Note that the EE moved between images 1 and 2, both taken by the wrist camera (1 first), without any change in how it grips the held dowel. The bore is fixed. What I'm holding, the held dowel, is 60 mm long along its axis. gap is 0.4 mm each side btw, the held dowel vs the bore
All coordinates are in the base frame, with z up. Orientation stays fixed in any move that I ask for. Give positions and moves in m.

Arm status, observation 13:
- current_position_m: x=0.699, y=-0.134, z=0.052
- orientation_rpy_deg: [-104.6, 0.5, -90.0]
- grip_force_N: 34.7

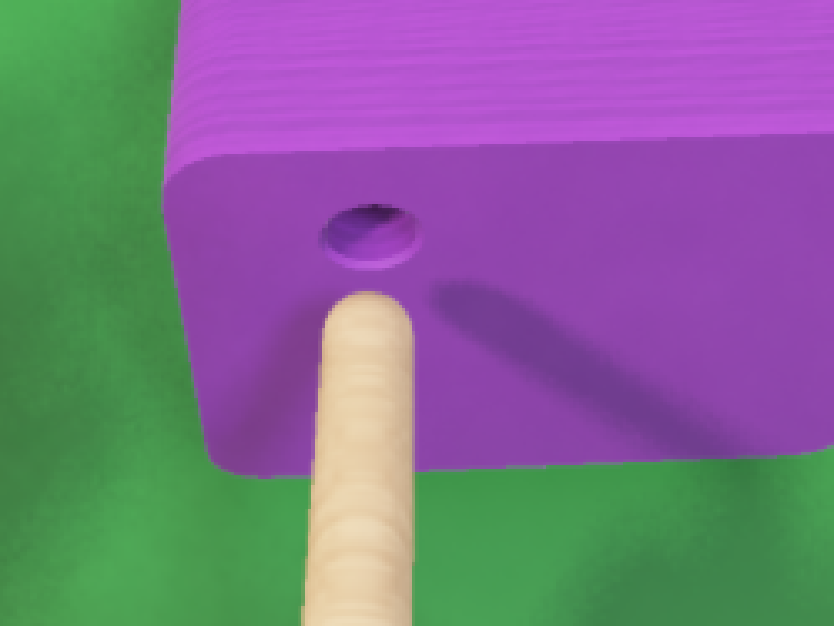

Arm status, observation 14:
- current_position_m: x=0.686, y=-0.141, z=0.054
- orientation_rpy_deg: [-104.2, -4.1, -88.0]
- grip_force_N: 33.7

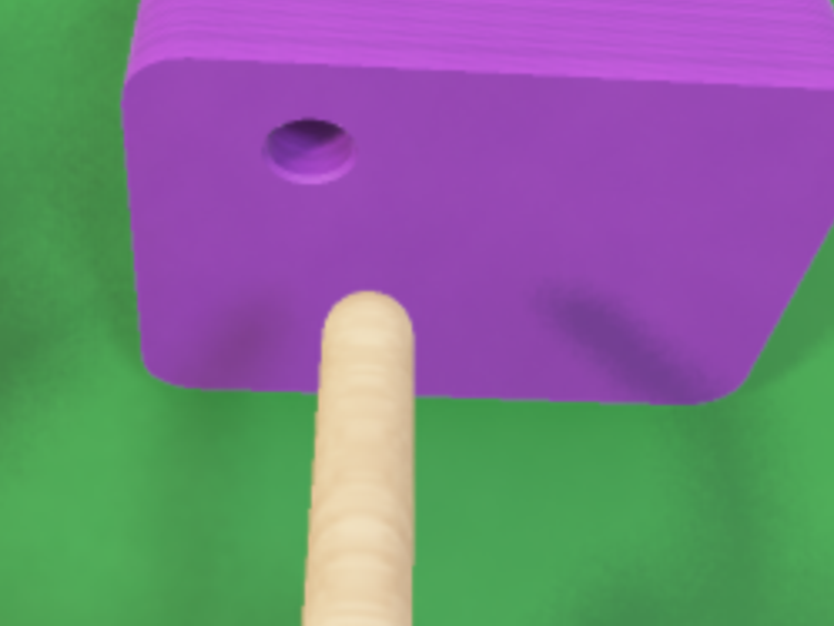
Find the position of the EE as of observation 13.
x=0.699, y=-0.134, z=0.052
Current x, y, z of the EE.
x=0.686, y=-0.141, z=0.054
